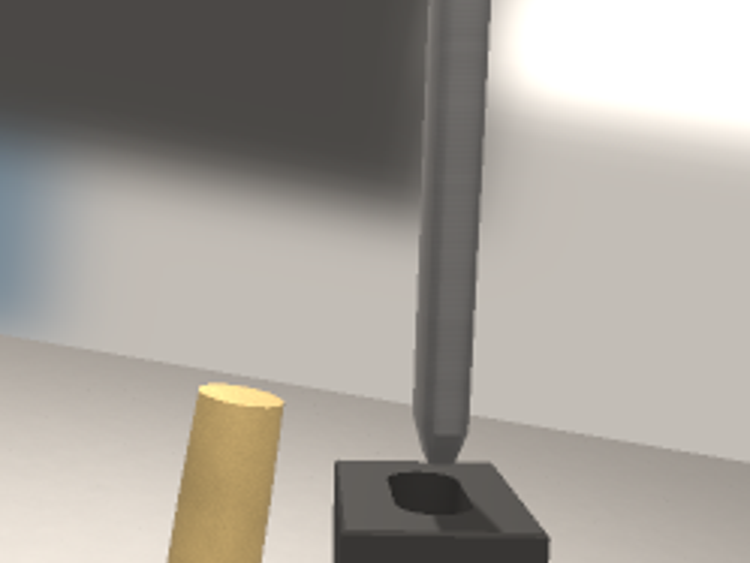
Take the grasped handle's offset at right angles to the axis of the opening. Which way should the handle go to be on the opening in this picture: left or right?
left
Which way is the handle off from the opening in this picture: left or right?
right
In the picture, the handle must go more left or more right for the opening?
More left
